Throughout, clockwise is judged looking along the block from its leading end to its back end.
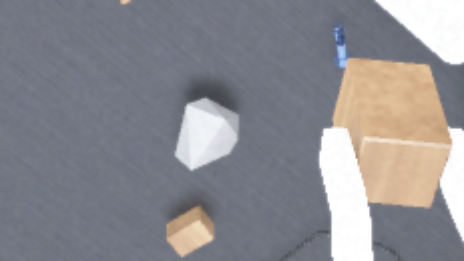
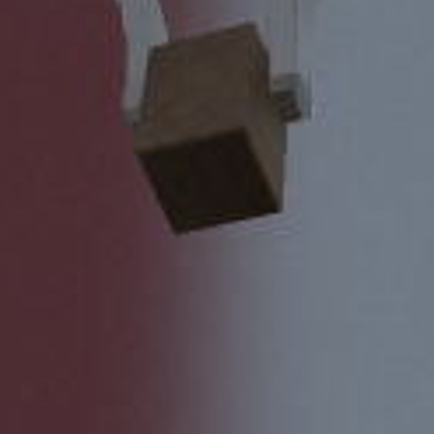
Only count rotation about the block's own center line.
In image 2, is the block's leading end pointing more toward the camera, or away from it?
toward
